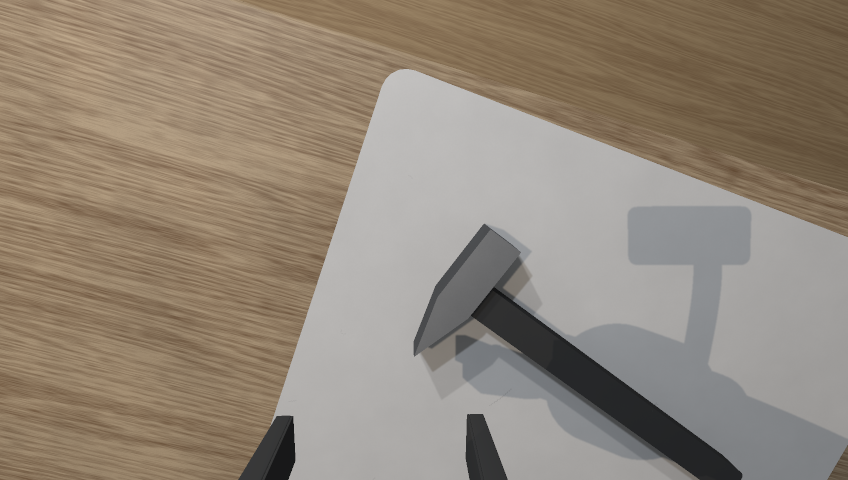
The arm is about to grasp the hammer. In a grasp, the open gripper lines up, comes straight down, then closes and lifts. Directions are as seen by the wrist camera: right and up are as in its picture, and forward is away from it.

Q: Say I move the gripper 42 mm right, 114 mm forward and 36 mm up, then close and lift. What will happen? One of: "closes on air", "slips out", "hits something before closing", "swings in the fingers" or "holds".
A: closes on air

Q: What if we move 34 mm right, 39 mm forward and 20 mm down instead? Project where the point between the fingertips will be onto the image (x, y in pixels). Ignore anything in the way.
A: (467, 442)
